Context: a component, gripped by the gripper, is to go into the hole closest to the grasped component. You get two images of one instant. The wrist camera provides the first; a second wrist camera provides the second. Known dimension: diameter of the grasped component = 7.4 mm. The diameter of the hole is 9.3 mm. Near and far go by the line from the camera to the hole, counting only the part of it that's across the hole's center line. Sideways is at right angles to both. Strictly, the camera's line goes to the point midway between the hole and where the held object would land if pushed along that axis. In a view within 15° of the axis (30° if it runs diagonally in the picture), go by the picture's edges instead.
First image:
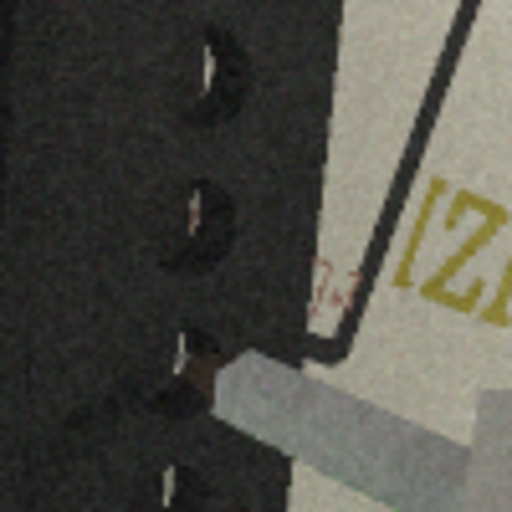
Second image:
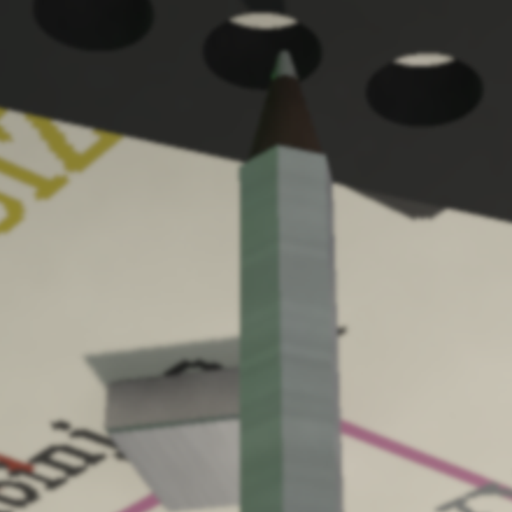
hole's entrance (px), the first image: (180, 373)
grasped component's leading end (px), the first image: (177, 357)
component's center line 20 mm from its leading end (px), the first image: (301, 417)
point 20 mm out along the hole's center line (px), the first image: (311, 438)
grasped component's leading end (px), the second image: (284, 54)
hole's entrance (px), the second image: (262, 53)
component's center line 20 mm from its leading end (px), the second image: (288, 269)
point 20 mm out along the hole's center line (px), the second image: (254, 272)
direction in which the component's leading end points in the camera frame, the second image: [0.02, -0.86, 0.51]
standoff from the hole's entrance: 0.2 mm
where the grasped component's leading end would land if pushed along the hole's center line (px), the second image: (284, 53)
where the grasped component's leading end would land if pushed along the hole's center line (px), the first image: (176, 357)
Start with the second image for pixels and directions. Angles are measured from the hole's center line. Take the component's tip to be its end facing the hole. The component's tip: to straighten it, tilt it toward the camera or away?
Toward, by 2°.
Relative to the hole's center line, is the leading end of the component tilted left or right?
left
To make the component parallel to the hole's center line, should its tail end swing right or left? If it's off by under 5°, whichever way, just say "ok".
ok
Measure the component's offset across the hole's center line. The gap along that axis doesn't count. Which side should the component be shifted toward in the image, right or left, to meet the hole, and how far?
Left, 1.7 mm
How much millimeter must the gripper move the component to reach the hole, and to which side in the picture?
1.7 mm to the left
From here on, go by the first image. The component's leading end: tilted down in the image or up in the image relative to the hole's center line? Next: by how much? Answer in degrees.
0°
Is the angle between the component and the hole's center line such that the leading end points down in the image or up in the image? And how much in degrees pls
0°
